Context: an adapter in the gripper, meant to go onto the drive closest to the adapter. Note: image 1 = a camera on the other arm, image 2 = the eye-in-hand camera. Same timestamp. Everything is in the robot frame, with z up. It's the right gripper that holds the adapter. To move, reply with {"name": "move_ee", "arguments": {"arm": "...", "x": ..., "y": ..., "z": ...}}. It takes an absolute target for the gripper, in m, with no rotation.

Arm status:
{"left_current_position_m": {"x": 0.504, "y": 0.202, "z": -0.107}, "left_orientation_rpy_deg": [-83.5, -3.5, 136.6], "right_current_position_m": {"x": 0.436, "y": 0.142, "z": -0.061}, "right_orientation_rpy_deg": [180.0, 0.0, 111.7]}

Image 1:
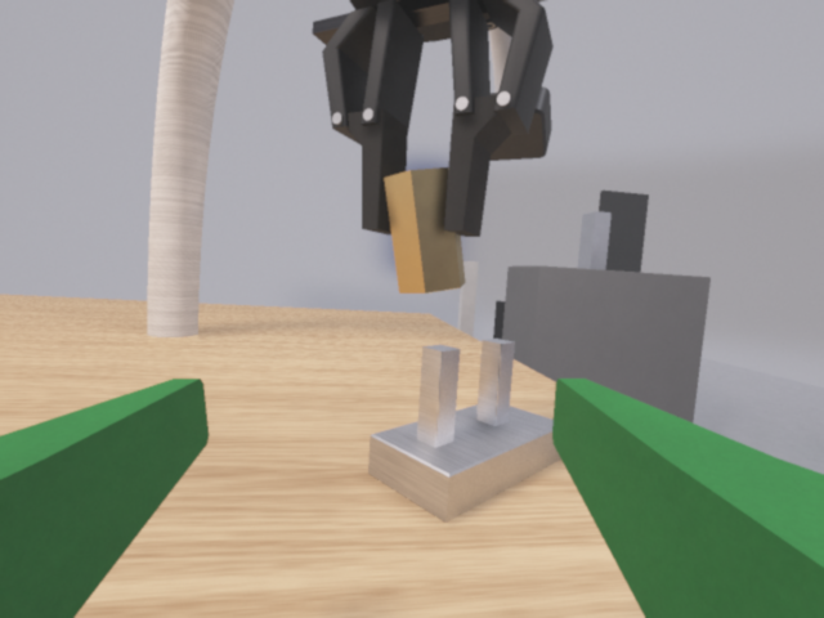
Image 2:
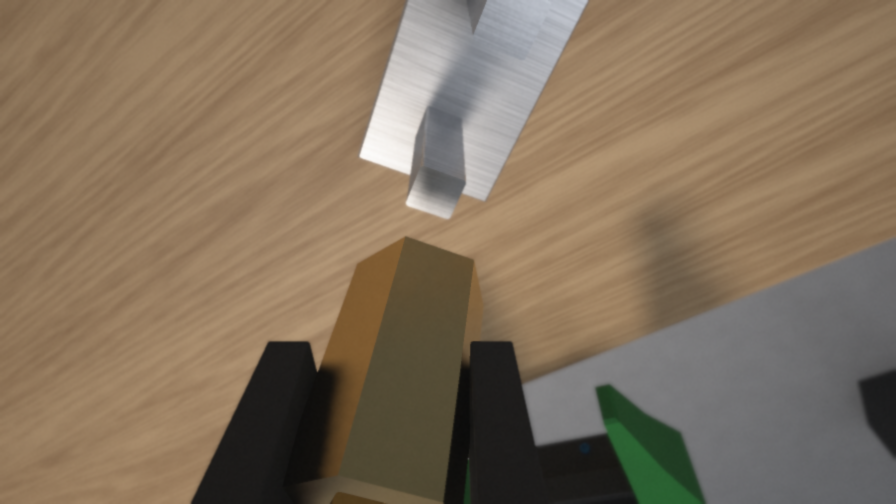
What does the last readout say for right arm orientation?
[180.0, 0.0, 111.7]

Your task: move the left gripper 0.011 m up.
{"name": "move_ee", "arguments": {"arm": "left", "x": 0.504, "y": 0.202, "z": -0.096}}
